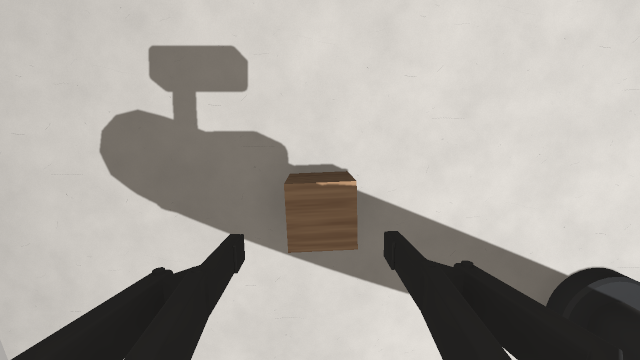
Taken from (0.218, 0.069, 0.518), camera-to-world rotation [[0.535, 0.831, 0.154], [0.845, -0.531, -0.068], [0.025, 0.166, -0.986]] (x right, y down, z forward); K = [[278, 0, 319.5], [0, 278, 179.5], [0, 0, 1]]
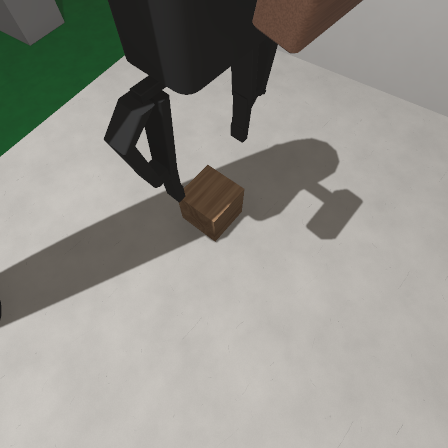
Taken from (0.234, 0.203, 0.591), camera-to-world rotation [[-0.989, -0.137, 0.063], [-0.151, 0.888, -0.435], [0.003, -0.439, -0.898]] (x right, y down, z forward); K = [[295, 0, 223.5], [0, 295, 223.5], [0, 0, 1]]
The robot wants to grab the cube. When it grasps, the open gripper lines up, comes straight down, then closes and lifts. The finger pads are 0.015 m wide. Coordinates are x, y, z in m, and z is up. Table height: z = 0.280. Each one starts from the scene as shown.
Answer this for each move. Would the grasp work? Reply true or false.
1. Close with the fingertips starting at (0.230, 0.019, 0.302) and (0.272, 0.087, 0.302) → true
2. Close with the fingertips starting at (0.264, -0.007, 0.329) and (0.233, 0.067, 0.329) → false
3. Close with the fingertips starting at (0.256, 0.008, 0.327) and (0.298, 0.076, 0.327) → true
